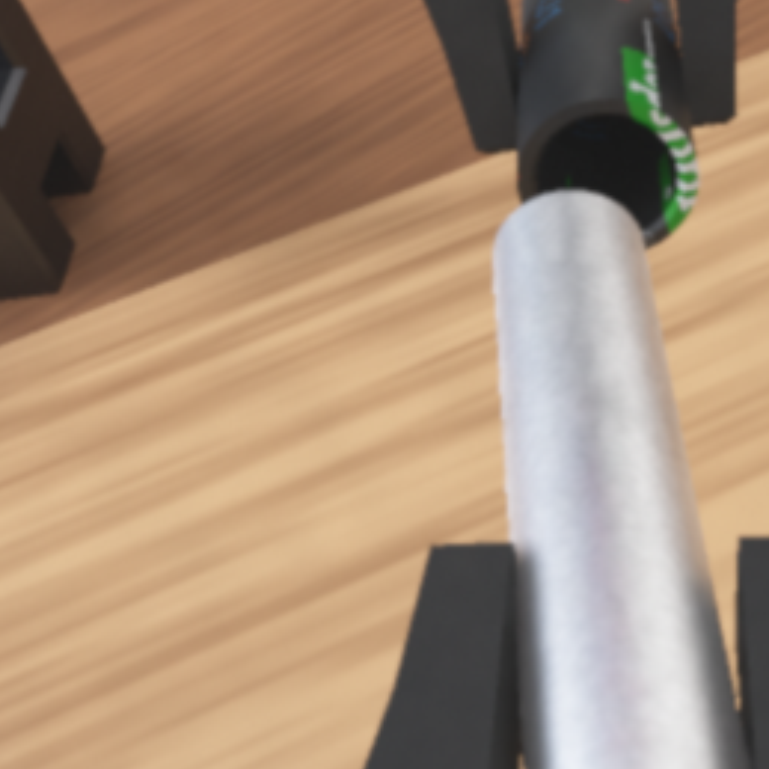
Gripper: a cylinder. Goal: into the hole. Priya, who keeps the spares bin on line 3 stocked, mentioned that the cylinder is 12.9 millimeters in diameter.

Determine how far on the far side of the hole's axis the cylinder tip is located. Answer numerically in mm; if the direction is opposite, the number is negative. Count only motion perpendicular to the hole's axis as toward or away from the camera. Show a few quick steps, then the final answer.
Tip at [567, 245], hole at [608, 183]
Gap along the axis ≈ 11.5 mm
Pushed straight in, it lands at [566, 171]
Its miss has a component of 12.7 px nearer to the camera
Scale that way ≈ 9.38 px/mm
Offset = 12.7 / 9.38 = 1.4 mm
So: -1.4

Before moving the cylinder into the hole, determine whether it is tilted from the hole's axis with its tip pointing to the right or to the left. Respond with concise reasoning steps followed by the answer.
Tip at [567, 245]
30 mm back along its center line: [601, 504]
If it were straight, that would be at [573, 504]
The difference has a component of 28.7 px to the right
At about 14.52 px/mm, that's 28.7 / 14.52 = 2.0 mm
Its tail end leans asin(2.0 / 30) = 4° that way, so its tip points to the left
So: left

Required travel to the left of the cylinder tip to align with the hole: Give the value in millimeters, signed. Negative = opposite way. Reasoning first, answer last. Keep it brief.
Tip at [567, 245], hole at [608, 183]
Gap along the axis ≈ 11.5 mm
Pushed straight in, it lands at [566, 171]
Its miss has a component of 41.3 px to the left
Scale that way ≈ 10.73 px/mm
Offset = 41.3 / 10.73 = 3.8 mm
So: -3.8

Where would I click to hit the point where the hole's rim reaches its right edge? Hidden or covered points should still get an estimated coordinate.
[679, 181]

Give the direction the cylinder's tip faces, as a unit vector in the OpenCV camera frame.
[-0.13, -0.74, 0.66]

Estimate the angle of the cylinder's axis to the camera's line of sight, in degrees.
36

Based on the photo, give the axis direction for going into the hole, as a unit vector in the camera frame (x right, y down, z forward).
[-0.07, -0.74, 0.67]
